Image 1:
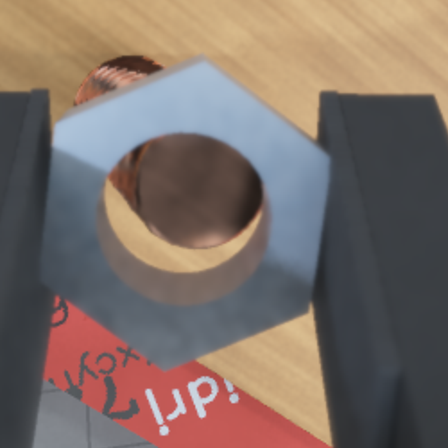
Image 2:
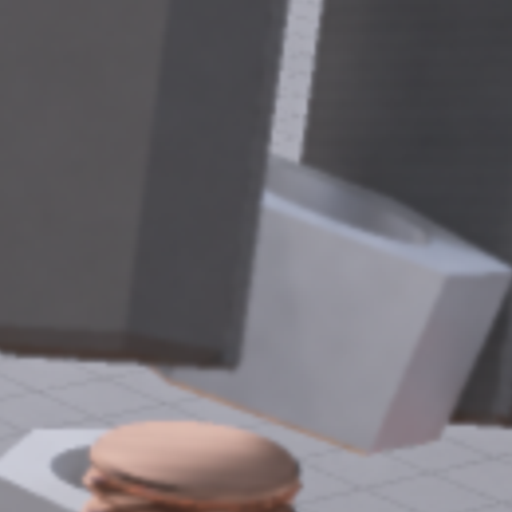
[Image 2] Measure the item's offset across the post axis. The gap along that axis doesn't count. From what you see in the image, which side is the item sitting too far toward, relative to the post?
The right

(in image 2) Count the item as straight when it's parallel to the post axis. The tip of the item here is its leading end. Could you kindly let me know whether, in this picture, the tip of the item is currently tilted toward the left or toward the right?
The tip is tilted toward the left.

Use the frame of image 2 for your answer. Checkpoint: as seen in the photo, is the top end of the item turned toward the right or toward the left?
right

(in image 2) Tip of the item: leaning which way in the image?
Left

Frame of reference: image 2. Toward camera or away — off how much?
2 mm away from the camera.

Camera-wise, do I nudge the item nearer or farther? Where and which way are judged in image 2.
nearer

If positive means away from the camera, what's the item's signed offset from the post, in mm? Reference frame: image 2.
+2 mm

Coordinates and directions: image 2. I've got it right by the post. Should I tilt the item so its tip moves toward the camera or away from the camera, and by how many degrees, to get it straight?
Tip away from the camera, 6°

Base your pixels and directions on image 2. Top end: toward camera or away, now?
away

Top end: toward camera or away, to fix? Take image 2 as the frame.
toward
